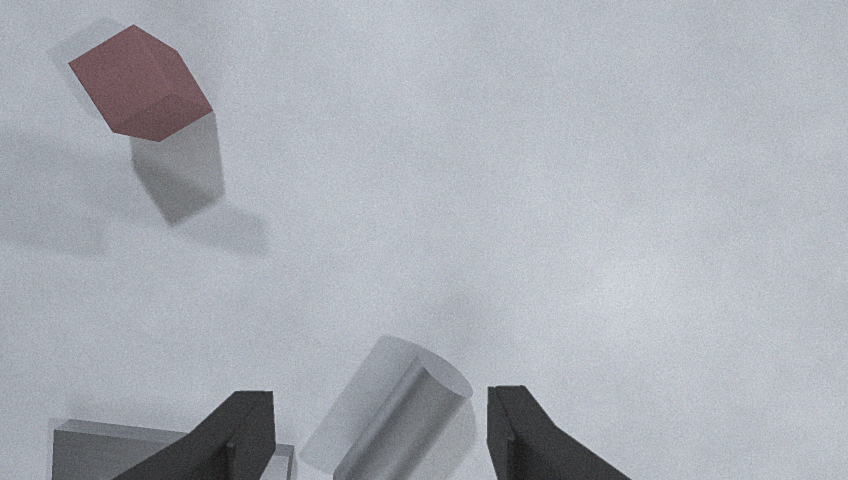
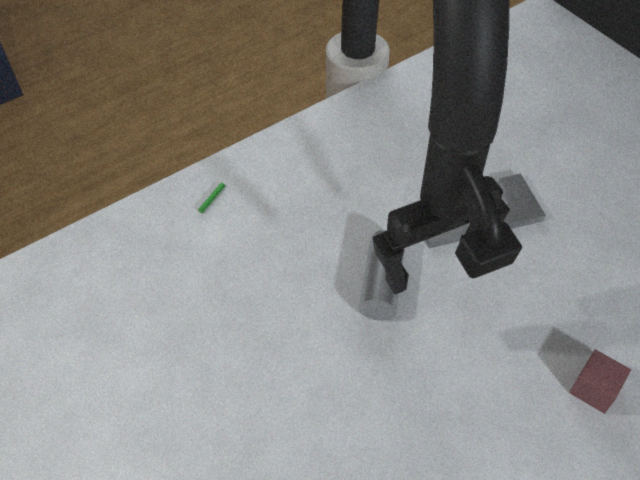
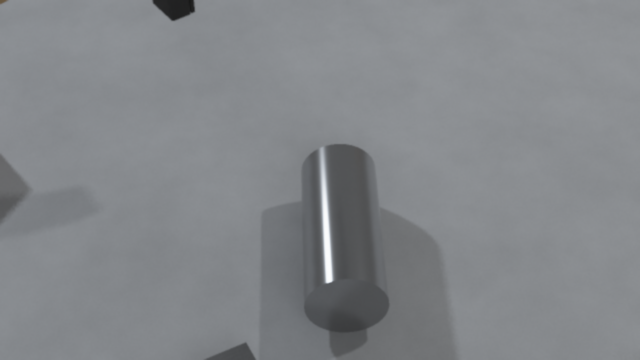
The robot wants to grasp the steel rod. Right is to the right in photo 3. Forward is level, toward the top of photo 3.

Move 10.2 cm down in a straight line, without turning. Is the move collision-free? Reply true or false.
true
